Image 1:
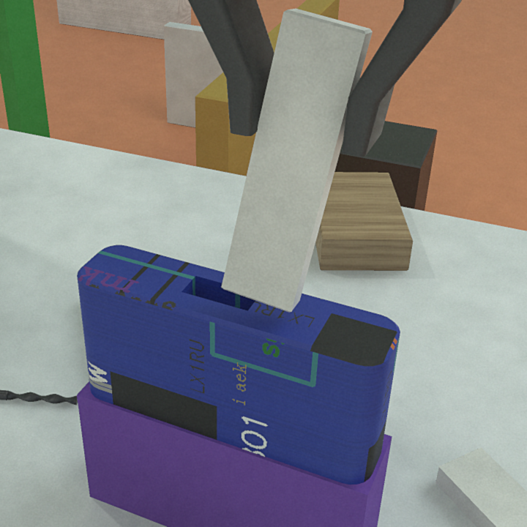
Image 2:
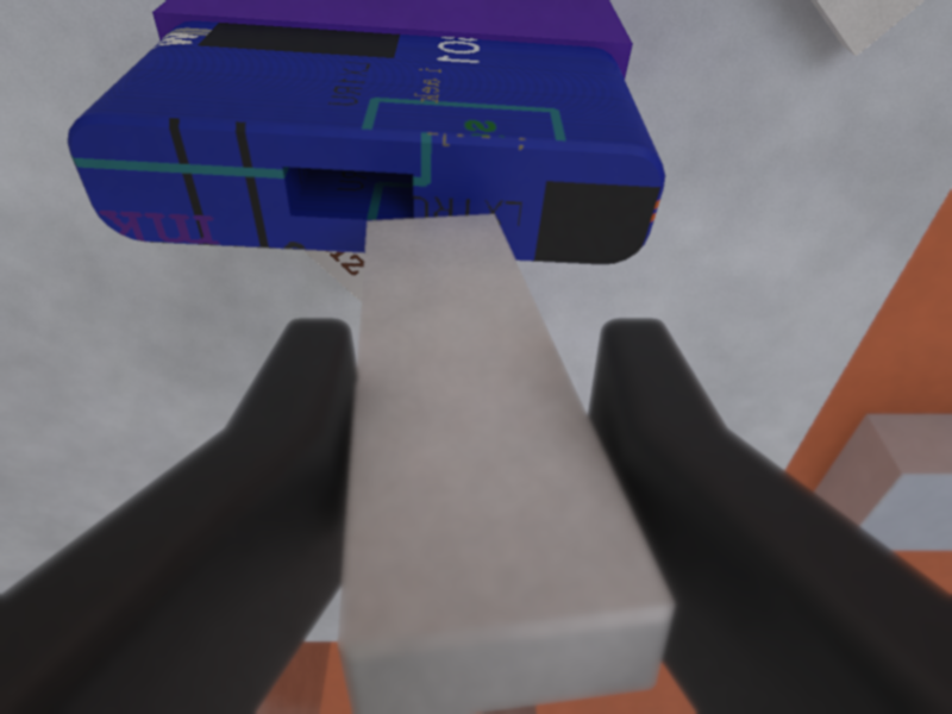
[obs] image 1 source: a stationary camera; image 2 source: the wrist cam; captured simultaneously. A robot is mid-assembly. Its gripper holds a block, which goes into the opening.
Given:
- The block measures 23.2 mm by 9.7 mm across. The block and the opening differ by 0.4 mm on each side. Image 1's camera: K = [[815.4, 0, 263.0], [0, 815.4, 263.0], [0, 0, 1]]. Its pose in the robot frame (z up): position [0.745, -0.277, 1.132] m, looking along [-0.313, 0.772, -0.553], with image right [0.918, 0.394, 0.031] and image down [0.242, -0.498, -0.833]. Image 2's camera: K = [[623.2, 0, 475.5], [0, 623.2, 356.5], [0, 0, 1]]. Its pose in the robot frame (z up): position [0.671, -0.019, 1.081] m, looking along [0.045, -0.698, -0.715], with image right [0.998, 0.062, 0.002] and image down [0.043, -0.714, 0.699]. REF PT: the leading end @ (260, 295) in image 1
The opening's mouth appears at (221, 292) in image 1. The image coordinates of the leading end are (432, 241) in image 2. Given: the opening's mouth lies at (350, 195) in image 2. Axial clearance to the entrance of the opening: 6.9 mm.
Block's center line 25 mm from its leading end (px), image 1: (278, 222)

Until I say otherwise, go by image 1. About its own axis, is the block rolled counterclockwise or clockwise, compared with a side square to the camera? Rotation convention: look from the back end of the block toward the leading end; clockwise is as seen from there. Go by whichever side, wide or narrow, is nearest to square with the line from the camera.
Clockwise
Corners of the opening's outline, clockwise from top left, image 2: (282, 166), (413, 173), (414, 222), (290, 216)
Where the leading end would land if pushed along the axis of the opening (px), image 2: (434, 221)

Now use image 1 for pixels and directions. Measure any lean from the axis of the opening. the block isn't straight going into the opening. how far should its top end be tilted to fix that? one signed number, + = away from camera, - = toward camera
-10°

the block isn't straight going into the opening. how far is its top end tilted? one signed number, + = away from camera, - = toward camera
+10°

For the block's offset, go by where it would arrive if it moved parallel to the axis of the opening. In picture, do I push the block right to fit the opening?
No

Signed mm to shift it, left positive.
12.6 mm

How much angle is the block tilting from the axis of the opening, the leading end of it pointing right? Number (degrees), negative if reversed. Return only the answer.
-11
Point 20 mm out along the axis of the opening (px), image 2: (333, 257)
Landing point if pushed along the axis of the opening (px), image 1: (259, 313)
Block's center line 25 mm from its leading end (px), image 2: (443, 300)
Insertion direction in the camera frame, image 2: [0.00, -0.70, 0.71]

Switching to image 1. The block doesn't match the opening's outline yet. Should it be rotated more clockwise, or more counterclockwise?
It should be rotated more clockwise.

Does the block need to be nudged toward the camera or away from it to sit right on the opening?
Away from it
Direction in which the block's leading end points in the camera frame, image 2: [-0.12, -0.52, 0.85]
